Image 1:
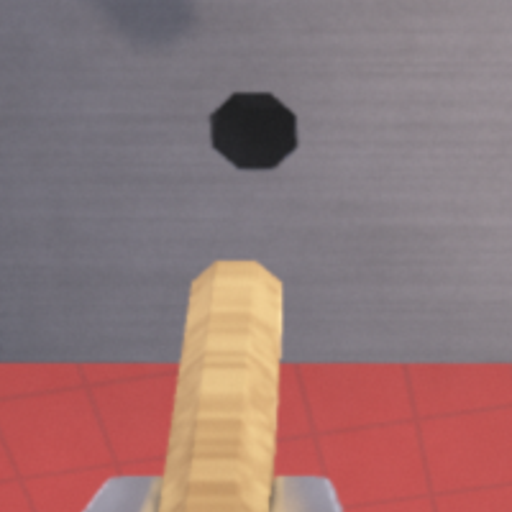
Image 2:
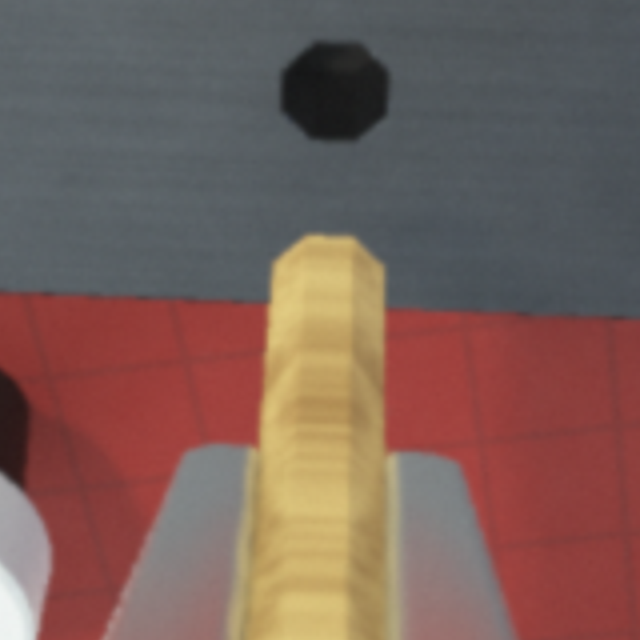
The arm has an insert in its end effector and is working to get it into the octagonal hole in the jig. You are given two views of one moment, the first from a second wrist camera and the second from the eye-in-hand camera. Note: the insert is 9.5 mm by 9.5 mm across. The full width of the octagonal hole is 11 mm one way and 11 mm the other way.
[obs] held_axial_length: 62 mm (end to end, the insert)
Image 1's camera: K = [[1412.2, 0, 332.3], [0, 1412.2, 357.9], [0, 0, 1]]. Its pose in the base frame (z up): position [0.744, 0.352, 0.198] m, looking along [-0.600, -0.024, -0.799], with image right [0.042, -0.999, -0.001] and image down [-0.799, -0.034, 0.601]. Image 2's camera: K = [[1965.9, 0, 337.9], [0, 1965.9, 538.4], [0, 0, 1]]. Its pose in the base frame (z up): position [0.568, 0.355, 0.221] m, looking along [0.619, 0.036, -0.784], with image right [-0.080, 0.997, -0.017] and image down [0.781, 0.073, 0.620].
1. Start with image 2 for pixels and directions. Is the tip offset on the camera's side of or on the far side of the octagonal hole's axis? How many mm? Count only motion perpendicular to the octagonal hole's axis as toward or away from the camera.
0.0 mm
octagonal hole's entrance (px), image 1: (253, 132)
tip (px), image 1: (237, 295)
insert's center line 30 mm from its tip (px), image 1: (219, 482)
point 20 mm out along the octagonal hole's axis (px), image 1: (245, 212)
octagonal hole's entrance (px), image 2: (335, 93)
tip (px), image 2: (328, 283)
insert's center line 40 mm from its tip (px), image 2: (317, 571)
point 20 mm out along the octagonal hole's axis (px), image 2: (332, 187)
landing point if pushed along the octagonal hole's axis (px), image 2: (336, 93)
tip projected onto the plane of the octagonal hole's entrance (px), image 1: (253, 132)
